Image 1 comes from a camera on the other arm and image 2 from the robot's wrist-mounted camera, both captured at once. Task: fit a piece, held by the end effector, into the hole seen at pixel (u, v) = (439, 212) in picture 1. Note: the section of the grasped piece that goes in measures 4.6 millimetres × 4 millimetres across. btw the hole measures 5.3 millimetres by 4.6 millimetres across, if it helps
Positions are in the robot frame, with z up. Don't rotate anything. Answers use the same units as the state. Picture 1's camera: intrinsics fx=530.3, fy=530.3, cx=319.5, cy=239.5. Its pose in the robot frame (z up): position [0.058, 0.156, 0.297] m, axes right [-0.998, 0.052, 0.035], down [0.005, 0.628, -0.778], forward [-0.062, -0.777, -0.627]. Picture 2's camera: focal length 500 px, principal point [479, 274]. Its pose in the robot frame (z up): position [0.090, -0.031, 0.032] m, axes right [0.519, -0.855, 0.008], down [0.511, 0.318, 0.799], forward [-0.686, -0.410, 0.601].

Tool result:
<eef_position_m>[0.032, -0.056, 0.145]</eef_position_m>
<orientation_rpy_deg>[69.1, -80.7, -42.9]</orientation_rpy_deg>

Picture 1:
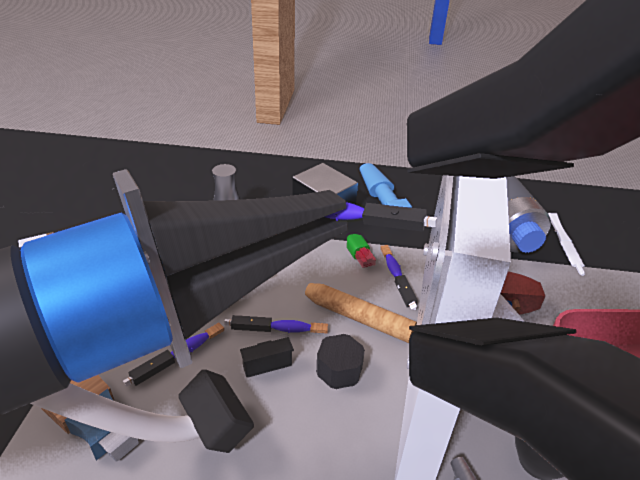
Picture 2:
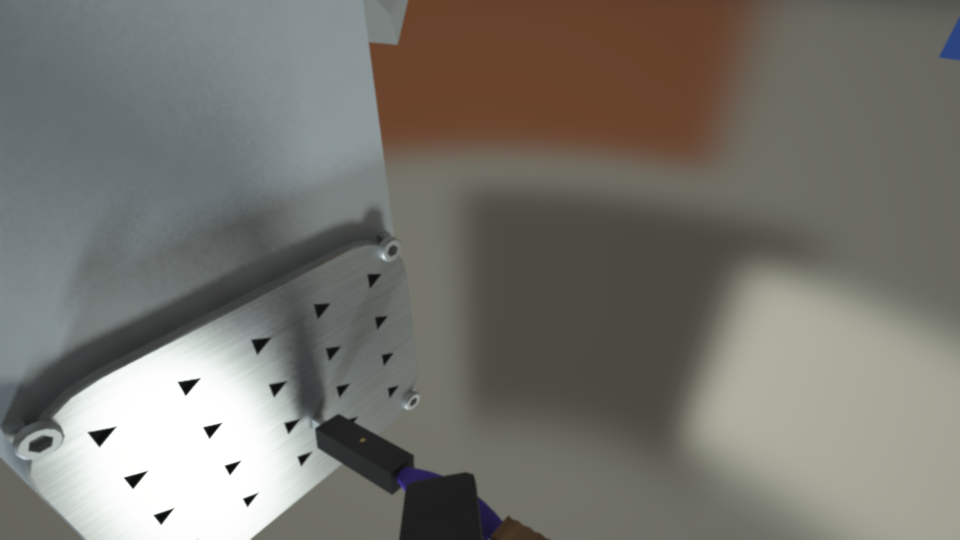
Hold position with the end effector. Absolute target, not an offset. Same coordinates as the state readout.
[0.032, -0.056, 0.145]
